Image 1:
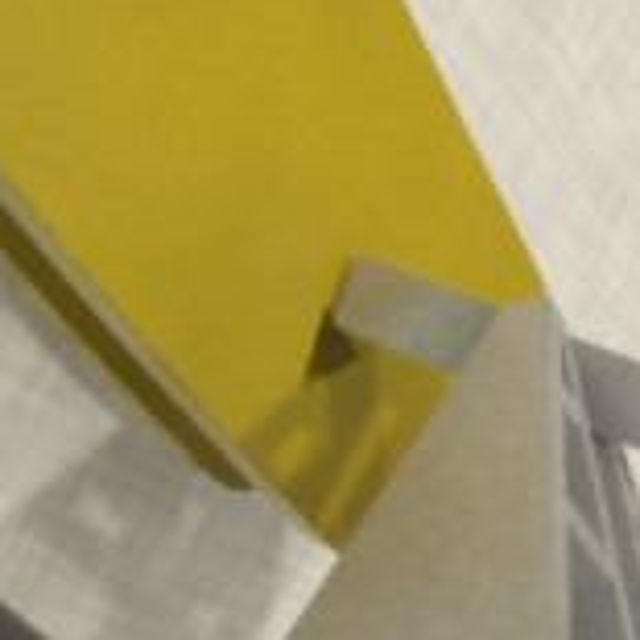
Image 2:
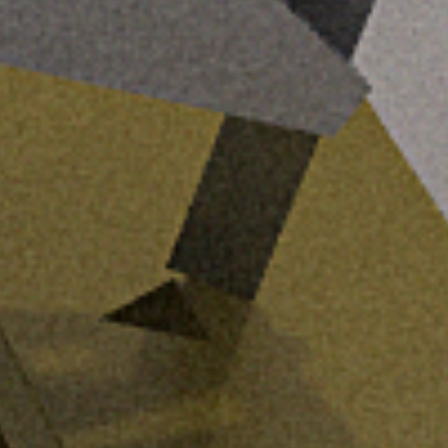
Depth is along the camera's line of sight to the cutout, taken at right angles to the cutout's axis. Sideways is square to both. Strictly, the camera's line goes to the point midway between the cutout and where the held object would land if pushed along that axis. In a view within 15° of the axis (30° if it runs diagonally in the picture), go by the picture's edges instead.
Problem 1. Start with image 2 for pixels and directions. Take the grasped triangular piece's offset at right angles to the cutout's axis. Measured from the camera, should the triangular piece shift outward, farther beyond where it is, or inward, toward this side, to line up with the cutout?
Inward
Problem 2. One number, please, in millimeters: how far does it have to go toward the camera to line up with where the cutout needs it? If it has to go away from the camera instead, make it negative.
+6.1 mm
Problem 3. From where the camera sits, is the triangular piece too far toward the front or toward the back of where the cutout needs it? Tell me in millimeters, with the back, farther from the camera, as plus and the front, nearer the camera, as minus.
+6.1 mm
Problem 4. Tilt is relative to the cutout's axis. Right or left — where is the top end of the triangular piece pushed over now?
It is pushed over to the right.
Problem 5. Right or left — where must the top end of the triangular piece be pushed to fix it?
It must be pushed to the left.
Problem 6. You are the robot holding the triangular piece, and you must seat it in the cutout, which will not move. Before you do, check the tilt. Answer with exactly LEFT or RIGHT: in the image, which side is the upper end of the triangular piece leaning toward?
RIGHT
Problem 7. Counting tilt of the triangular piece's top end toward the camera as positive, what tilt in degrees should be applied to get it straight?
-8.1°
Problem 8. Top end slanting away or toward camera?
toward
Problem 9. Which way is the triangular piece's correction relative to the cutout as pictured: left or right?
Left
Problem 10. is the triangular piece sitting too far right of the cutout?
yes
